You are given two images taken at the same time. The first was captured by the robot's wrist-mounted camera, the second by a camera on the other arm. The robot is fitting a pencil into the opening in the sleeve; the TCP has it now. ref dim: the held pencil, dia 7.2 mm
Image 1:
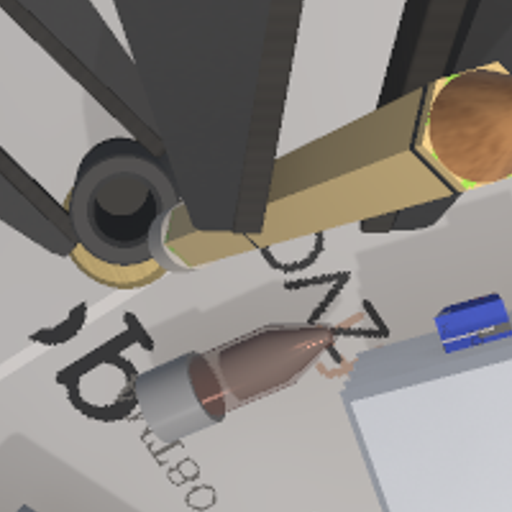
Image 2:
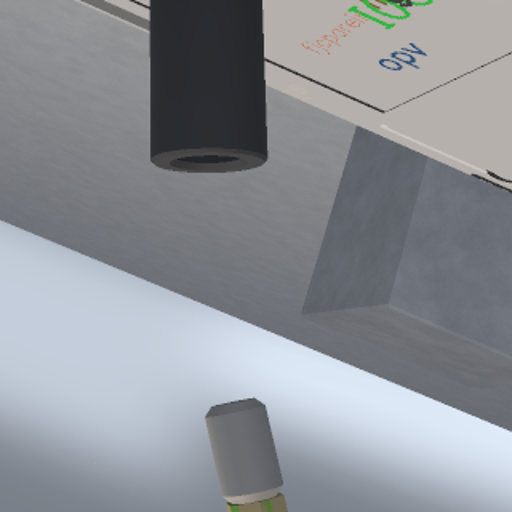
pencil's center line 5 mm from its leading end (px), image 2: (242, 446)
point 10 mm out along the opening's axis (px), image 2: (210, 247)
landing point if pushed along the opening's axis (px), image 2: (227, 170)
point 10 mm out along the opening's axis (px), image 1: (125, 216)
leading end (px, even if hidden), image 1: (178, 240)
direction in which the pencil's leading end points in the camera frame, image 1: [-0.13, -0.05, 0.99]
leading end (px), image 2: (233, 402)
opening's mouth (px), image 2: (208, 163)
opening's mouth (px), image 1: (124, 210)
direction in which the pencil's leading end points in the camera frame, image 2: [-0.19, -0.94, 0.28]
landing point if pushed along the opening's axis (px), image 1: (169, 220)
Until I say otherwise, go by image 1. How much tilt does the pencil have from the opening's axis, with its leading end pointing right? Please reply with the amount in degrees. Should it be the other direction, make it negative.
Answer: -8
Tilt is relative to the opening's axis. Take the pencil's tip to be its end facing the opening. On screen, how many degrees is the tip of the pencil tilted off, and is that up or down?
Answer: 9°, down
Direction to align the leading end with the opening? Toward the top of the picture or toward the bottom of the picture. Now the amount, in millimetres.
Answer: up, 1 mm
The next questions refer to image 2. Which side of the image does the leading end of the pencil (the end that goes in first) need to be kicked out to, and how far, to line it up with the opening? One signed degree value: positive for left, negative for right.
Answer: -12°
